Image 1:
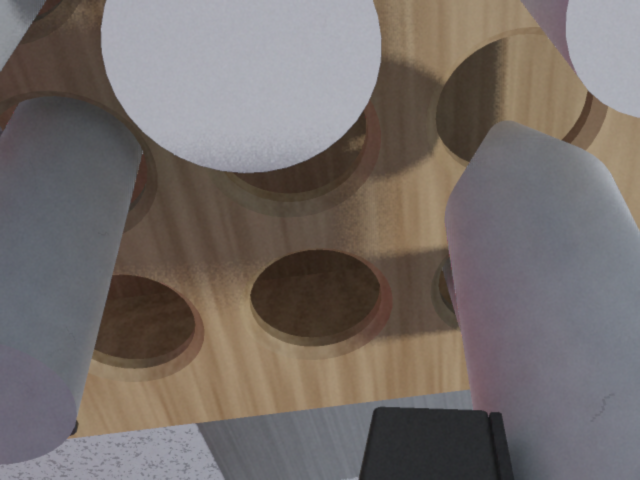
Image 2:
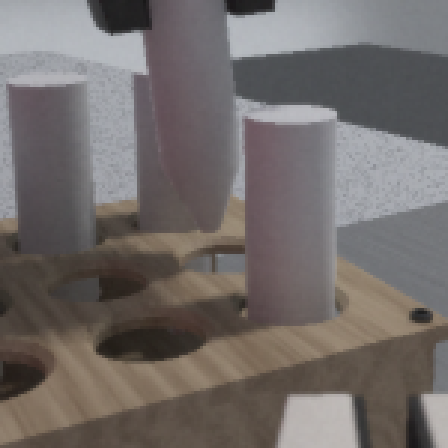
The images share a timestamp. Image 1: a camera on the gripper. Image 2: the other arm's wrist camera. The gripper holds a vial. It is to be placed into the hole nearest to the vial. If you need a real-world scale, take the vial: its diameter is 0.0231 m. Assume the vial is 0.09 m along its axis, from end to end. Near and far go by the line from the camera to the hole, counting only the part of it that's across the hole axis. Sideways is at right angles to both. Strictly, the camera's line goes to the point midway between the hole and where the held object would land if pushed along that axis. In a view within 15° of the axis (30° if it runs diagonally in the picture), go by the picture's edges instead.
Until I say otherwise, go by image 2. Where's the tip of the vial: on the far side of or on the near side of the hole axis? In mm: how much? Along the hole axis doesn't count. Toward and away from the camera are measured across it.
Near side, 0.7 mm
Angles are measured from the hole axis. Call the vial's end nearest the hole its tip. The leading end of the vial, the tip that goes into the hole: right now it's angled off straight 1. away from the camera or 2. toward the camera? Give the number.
1
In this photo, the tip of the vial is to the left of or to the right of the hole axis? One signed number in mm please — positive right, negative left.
-4.2
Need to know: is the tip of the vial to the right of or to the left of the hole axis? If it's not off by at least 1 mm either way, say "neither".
Left
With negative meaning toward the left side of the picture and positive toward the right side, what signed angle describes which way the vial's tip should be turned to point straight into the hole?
-6°
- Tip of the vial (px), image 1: (505, 136)
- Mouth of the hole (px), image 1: (517, 114)
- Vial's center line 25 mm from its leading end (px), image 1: (535, 233)
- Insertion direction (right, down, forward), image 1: [-0.07, -0.61, 0.79]
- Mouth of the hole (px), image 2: (225, 254)
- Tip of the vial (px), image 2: (210, 229)
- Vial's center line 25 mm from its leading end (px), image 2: (200, 147)
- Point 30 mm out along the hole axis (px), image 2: (223, 155)
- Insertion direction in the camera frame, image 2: [-0.01, 0.97, 0.26]
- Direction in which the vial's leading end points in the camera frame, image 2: [0.09, 0.95, 0.30]
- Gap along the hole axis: 8.0 mm
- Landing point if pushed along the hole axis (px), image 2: (211, 255)
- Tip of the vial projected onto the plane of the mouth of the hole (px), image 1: (493, 111)
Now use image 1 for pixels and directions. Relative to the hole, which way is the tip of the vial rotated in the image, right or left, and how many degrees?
Right, 5 degrees
